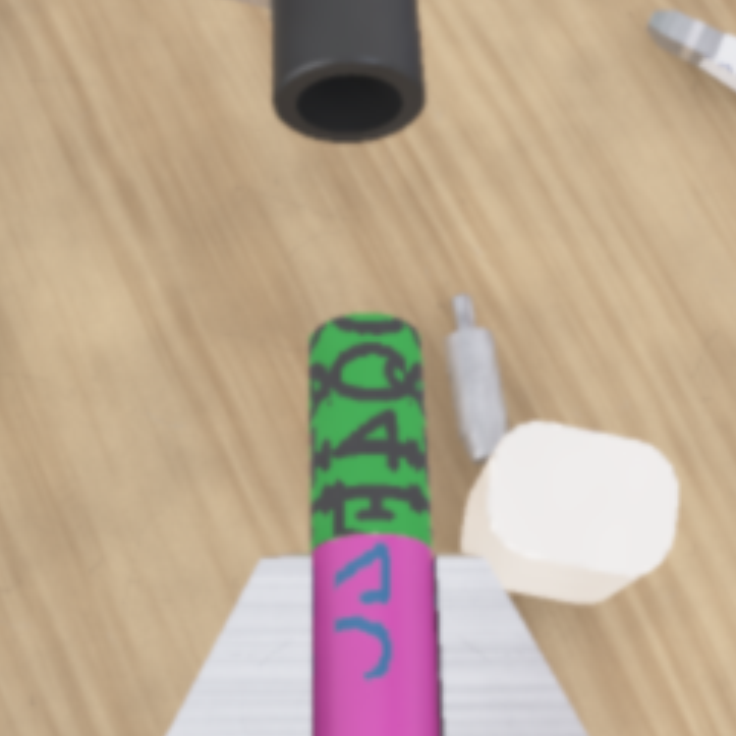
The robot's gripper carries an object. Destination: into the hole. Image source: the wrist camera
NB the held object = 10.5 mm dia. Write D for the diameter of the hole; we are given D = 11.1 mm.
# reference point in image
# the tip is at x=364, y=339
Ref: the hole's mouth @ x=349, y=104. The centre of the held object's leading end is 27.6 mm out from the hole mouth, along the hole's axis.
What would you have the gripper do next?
Tilt the object's tail end 7° to the far side, pivoting on its tip. Shift the object 1.6 mm to the far side. Then guide it straight in.
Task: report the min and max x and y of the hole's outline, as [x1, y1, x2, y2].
[296, 74, 402, 133]
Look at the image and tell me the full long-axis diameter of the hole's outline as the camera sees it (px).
106
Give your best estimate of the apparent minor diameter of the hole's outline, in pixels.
59
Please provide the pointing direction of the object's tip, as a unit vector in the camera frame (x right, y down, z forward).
[0.00, -0.94, 0.35]
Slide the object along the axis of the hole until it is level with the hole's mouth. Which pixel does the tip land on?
x=353, y=95
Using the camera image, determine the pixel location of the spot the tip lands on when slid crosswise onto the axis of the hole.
x=359, y=346
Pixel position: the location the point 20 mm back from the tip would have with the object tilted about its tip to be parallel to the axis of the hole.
x=371, y=548
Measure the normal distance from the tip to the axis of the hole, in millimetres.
1.7
